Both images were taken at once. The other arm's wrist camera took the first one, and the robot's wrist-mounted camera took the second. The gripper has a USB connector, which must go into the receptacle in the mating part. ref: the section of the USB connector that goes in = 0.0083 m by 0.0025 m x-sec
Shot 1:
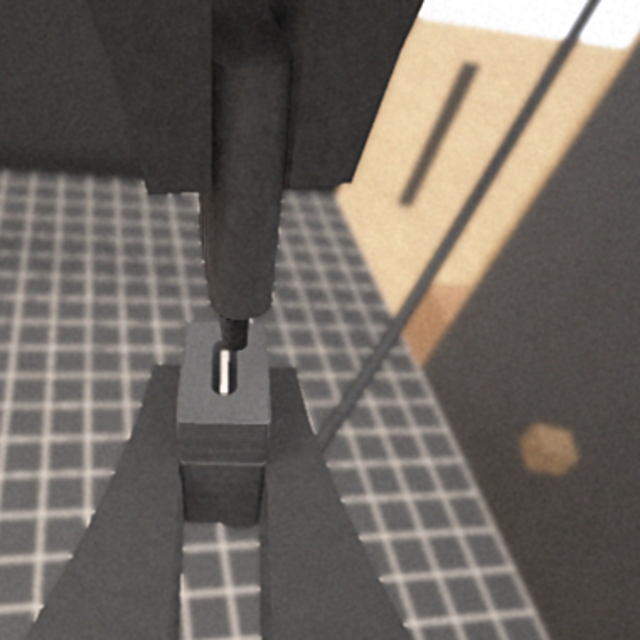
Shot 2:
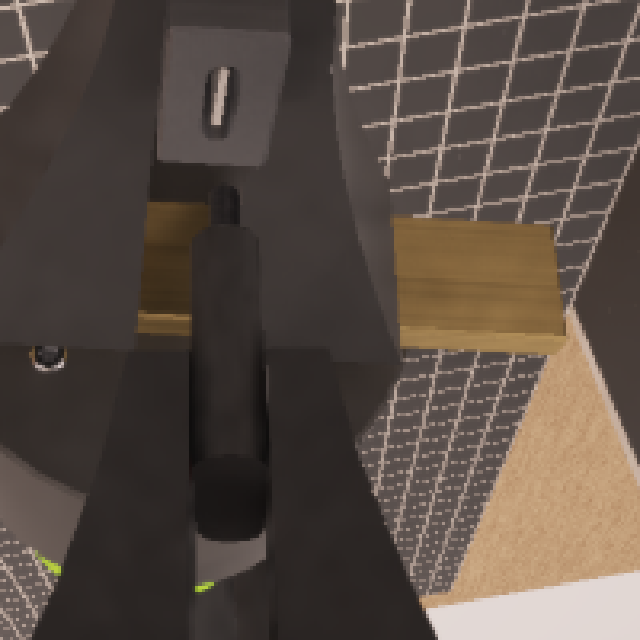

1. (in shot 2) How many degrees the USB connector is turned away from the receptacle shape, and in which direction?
7° counterclockwise
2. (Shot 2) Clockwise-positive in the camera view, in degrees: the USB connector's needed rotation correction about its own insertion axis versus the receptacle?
7°
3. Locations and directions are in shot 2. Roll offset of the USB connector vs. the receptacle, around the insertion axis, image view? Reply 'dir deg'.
ccw 7
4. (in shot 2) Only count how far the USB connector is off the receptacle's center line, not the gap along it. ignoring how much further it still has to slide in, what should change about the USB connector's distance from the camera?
make it closer
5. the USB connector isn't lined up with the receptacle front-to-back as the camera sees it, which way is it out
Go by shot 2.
back, away from the camera
